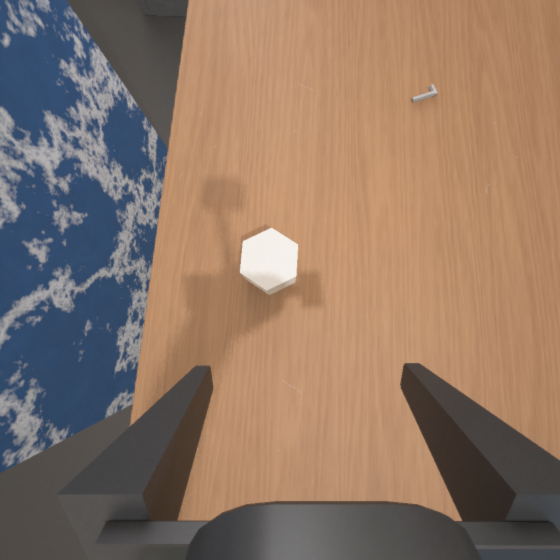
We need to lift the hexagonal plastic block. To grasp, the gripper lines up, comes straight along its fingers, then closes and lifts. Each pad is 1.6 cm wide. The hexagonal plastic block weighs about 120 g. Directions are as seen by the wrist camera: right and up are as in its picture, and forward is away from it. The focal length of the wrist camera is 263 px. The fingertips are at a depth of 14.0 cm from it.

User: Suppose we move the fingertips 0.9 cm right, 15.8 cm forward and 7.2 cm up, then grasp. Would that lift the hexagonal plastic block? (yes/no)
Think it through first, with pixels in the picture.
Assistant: Open fingertips: (256, 262) and (345, 260)
Their height above the table: 2.7 cm
Way in: a finger hits the hexagonal plastic block at (254, 274).
Answer: no
